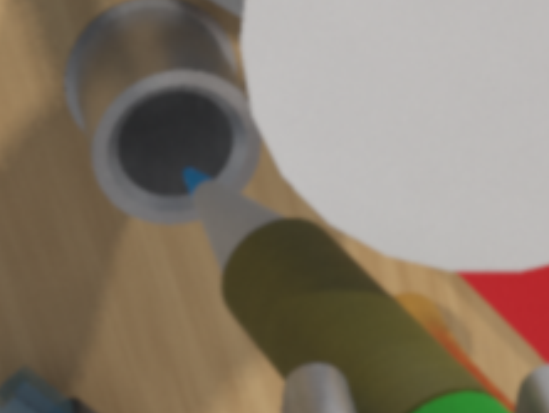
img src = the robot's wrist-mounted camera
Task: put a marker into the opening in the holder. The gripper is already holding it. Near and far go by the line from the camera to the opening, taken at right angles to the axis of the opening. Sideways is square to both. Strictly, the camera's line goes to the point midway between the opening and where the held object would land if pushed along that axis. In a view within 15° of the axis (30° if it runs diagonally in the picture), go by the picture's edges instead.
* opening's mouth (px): x=177, y=149
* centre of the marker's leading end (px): x=188, y=172
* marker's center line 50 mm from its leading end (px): x=321, y=320
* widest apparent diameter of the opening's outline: 119 px
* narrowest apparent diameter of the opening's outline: 104 px
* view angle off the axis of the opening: 28°
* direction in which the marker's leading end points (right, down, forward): [-0.30, -0.43, 0.85]
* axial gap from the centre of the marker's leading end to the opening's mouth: 7.2 mm
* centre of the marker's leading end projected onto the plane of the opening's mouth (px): x=181, y=154
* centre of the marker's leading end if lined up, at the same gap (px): x=184, y=168

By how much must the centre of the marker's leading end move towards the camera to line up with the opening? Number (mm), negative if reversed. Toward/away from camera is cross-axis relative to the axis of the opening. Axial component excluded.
1.1

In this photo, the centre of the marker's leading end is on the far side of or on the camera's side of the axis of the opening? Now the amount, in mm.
far side, 1.1 mm

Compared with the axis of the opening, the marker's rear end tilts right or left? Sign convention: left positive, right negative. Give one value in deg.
-12

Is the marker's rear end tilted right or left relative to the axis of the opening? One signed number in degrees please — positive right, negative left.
12
